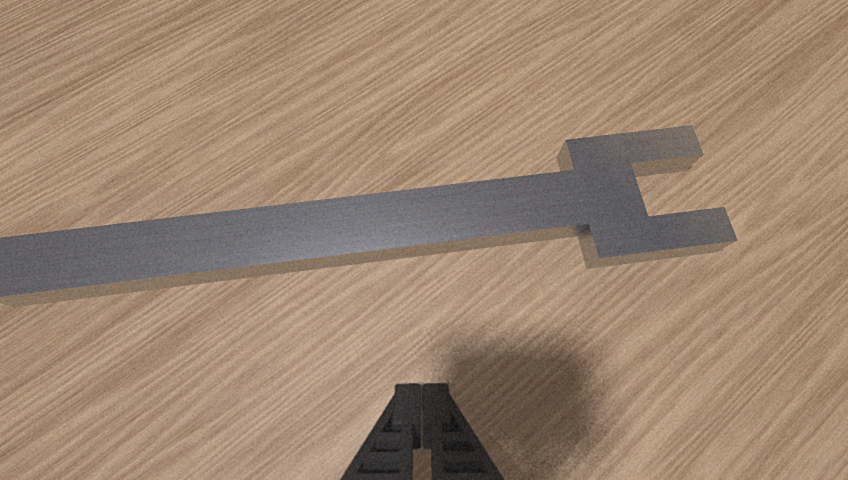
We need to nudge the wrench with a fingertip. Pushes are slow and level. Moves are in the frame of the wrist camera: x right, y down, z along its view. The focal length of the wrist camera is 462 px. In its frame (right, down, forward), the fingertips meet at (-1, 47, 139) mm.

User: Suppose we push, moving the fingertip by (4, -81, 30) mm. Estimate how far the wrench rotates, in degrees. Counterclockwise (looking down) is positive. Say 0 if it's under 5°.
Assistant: 15
